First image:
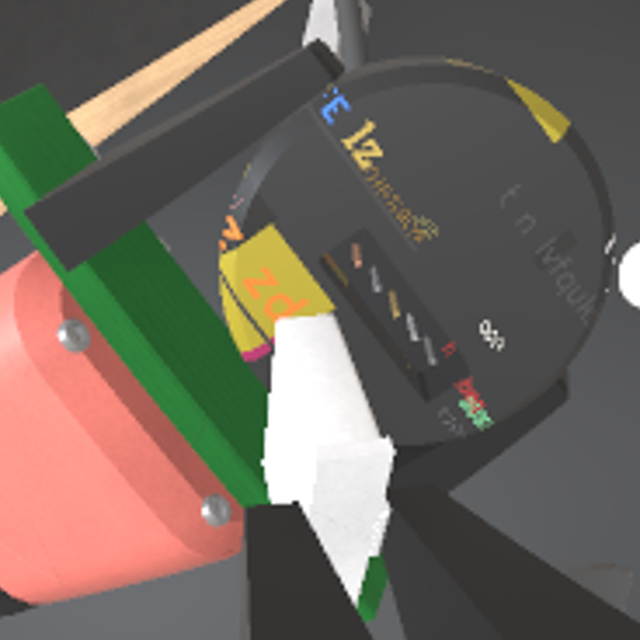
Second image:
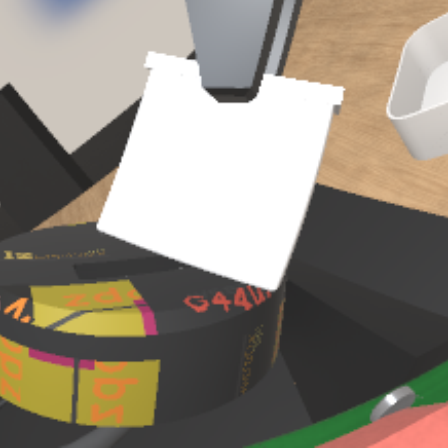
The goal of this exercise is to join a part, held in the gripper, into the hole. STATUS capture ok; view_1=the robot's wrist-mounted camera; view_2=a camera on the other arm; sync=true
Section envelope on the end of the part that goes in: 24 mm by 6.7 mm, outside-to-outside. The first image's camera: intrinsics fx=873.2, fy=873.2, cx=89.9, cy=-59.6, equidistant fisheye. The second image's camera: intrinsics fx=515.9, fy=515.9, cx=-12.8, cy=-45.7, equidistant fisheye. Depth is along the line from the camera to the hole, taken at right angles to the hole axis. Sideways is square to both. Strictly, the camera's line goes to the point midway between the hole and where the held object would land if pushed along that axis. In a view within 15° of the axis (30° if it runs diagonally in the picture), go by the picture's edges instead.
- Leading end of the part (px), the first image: (297, 394)
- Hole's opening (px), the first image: (397, 318)
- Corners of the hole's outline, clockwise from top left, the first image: (315, 260), (364, 225), (474, 371), (426, 404)
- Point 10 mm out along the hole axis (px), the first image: (403, 349)
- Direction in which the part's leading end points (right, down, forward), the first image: [0.02, -0.20, 0.98]
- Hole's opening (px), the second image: (157, 263)
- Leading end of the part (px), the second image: (187, 259)
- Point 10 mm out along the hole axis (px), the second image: (158, 201)
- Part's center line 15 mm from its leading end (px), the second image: (227, 144)
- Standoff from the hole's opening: 0.0053 m
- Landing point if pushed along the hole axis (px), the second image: (185, 297)
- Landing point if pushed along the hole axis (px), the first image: (299, 376)

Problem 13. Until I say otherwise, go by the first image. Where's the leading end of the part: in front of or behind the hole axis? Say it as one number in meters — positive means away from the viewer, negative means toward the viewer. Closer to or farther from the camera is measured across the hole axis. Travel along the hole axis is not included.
0.0069

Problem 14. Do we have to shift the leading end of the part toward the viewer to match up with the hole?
Yes

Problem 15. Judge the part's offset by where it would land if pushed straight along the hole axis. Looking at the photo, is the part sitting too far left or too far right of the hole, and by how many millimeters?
Too far left, 12.3 mm

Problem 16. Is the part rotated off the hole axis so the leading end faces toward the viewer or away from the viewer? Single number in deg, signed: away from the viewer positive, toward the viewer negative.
-17

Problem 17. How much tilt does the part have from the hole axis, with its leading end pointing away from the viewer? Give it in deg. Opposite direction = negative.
-17

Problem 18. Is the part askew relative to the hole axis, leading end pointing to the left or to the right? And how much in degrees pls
Left, 12°

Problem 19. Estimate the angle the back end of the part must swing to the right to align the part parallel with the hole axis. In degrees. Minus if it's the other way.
-12

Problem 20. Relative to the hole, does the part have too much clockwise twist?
Yes.

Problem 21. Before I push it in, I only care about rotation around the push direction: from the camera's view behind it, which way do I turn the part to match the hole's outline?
Counterclockwise

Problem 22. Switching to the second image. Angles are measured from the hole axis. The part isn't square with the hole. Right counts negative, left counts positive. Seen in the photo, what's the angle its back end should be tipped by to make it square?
19°

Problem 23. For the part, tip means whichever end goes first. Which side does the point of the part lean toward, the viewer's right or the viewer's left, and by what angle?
The viewer's left, 19°
